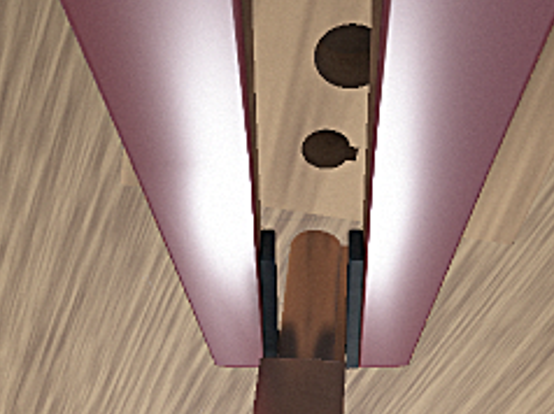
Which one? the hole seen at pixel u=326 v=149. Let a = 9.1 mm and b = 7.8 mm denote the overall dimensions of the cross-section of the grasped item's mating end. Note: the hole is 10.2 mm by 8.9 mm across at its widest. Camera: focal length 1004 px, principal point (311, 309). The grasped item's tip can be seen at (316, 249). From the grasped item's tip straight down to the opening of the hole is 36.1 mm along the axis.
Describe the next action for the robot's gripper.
Swing the grasped item's rear end 4° right, pivoting on its leading end. Roll it 12° clockwise, as seen from its rear end. Move the grasped item 1.8 mm right and 9.5 mm to the far side. Then push it straight in.
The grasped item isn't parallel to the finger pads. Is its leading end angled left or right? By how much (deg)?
right, 4°
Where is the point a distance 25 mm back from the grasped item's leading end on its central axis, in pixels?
(303, 380)
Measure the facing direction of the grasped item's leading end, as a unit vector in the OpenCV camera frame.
[0.07, -0.73, 0.68]
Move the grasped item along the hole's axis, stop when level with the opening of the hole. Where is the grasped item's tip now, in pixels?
(315, 106)
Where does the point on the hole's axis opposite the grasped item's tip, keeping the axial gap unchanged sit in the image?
(328, 293)
